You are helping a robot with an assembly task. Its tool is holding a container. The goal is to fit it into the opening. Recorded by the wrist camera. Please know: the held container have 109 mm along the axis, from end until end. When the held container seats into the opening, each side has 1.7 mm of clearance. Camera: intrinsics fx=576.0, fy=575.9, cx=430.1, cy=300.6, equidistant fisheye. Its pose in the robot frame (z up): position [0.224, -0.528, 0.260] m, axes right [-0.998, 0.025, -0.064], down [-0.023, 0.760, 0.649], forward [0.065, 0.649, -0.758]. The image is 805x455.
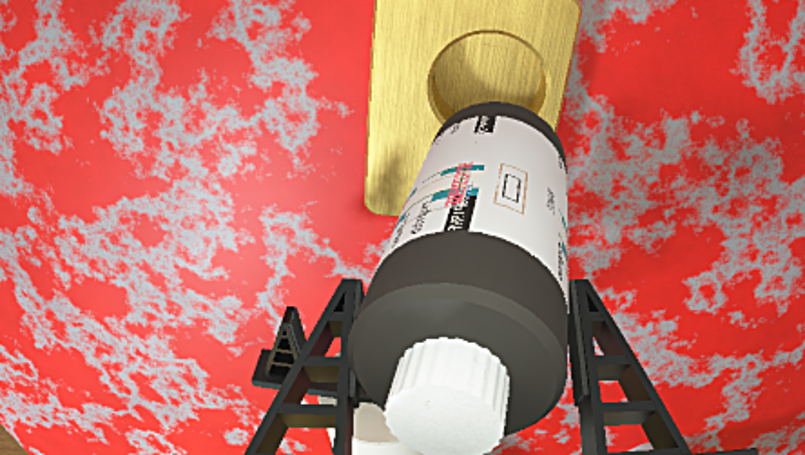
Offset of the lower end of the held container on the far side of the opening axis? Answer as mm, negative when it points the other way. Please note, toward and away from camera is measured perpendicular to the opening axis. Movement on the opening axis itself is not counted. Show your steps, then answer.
Leading end at (498, 163), opening at (489, 89)
Gap along the axis ≈ 60.3 mm
Pushed straight in, it lands at (492, 100)
Its miss has a component of 11.0 px further from the camera
Scale that way ≈ 2.18 px/mm
Offset = 11.0 / 2.18 = 5.0 mm
So: 5.0
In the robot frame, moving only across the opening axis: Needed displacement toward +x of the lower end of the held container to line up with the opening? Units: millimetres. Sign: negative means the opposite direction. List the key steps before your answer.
Move to the right ≈ -1.1 mm, along [-1.00, -0.10, 0.00]
Move further from the camera ≈ -5.1 mm, along [-0.10, 1.00, 0.00]
x: -1.1 × -1.0 + -5.1 × -0.1 = 1.6 mm
So: 1.6
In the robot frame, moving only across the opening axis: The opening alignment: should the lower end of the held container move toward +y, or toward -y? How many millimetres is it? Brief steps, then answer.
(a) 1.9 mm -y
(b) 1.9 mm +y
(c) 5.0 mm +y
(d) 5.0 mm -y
Move to the right ≈ -1.1 mm, along [-1.00, -0.10, 0.00]
Move further from the camera ≈ -5.1 mm, along [-0.10, 1.00, 0.00]
y: -1.1 × -0.1 + -5.1 × 1.0 = -5.0 mm
So: d
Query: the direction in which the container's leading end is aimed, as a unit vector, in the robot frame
[-0.12, 0.01, -0.99]
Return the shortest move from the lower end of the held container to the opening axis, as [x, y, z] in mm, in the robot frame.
[1.6, -4.9, 0.0]
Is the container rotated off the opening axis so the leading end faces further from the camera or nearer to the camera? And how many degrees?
Further, 1°
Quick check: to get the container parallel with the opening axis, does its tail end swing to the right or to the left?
Right
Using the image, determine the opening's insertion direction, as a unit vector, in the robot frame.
[0.00, 0.00, -1.00]
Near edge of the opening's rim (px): (484, 34)
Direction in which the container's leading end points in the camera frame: [0.19, -0.64, 0.75]
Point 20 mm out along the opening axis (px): (490, 106)
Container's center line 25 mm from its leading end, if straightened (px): (500, 200)
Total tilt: 7°
